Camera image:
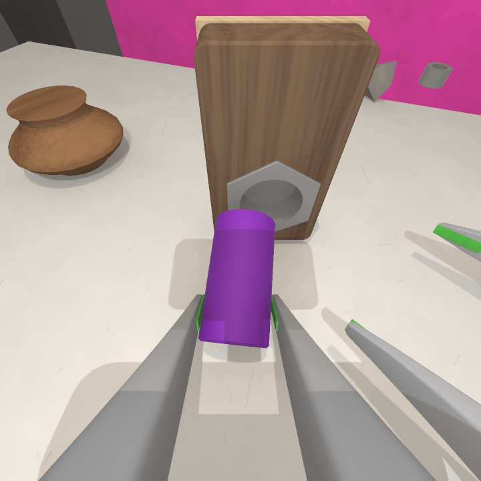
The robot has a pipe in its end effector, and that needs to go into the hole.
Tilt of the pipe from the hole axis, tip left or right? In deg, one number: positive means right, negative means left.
7.2
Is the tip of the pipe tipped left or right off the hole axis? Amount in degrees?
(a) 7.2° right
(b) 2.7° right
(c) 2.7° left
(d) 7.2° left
a
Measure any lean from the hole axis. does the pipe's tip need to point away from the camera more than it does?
yes
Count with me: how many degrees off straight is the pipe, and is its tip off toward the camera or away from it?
12.9 degrees, toward the camera.
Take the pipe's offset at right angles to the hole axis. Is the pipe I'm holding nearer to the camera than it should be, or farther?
It's farther than it should be.
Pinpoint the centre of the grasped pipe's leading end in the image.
[245, 224]
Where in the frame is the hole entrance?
[270, 204]
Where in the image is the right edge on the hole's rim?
[302, 201]
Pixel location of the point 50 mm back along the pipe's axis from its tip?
[236, 308]
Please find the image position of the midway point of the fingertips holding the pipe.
[237, 299]
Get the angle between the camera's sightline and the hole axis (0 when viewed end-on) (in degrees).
45.6°
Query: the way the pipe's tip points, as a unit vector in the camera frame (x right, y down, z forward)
[0.10, -0.92, 0.37]
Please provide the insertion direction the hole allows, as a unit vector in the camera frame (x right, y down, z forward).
[0.00, -0.81, 0.58]
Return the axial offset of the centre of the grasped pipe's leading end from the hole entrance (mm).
10.3 mm
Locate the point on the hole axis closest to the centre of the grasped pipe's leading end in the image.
[272, 217]
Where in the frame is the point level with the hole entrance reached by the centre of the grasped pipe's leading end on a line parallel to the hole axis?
[245, 211]
